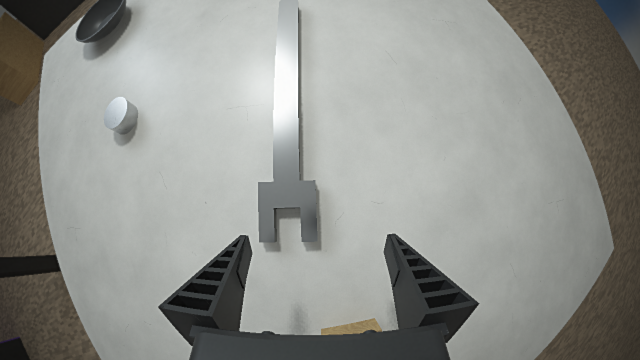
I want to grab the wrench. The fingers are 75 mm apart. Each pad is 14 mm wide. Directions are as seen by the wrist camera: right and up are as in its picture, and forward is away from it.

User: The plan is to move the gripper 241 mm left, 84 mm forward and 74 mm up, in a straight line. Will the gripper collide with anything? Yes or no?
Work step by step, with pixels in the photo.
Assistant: Path of the gripper's tip: [317, 245] to [106, 146]
Height above the table: 86 mm to 12 mm
Nothing is in the way.
Answer: No

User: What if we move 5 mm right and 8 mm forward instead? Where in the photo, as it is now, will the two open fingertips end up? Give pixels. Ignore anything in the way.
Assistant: [261, 241] and [389, 239]

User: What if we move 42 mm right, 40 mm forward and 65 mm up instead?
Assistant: [324, 137] and [426, 139]

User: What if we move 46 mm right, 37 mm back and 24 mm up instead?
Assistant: [339, 209] and [496, 203]

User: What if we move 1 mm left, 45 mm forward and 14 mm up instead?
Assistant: [264, 210] and [368, 209]

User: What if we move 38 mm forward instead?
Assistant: [264, 231] and [372, 230]

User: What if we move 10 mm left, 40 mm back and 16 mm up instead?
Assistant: [203, 229] and [387, 229]

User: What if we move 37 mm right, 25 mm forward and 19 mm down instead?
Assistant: [318, 263] and [426, 257]
